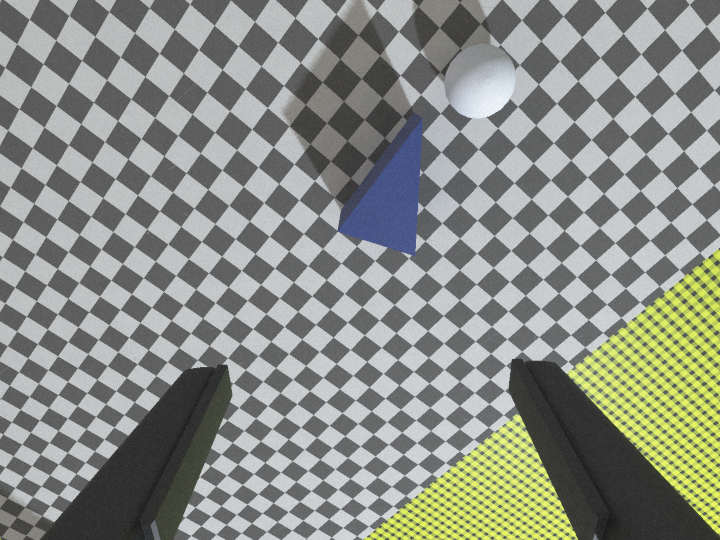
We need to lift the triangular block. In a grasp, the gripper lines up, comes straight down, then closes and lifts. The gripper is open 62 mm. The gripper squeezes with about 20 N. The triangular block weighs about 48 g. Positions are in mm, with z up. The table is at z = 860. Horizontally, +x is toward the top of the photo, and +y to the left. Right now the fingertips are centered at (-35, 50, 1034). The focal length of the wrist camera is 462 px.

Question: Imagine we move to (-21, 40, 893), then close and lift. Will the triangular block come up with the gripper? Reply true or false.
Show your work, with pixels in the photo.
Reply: Open fingertips: (324, 184) and (449, 181)
Their height above the table: 33 mm
Way in: clear.
The fingers overlap it by 7 mm from their tips.
Width at the pads: 24 mm
Once gripped, the pads press on it about 20° from head-on.
Weight: about 48 g
Center of mass: (388, 195), 9 mm horizontally from the middle of where it's gripped
The pads can hold that.
Answer: true

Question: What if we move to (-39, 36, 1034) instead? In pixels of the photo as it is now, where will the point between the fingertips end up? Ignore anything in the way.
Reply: (432, 392)

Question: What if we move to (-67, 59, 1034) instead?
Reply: (333, 483)

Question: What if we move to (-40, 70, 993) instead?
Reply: (304, 312)

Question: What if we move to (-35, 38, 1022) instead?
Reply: (417, 348)

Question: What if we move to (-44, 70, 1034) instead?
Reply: (281, 408)

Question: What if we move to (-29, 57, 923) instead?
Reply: (351, 215)

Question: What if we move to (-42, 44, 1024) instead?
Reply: (392, 375)
